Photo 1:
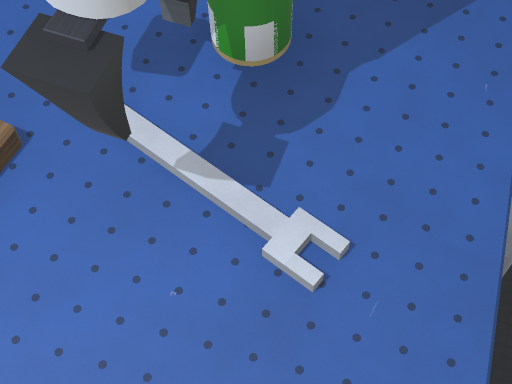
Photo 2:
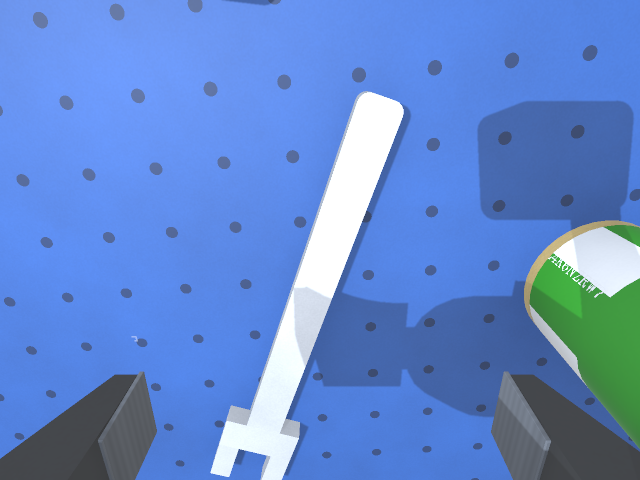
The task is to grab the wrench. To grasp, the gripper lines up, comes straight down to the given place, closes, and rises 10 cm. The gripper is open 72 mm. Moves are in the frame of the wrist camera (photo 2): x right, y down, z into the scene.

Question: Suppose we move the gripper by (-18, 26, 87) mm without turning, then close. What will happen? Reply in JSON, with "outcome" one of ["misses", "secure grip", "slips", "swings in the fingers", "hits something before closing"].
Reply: {"outcome": "secure grip"}

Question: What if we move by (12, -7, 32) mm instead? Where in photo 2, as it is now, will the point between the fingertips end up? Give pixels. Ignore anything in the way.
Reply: (363, 333)
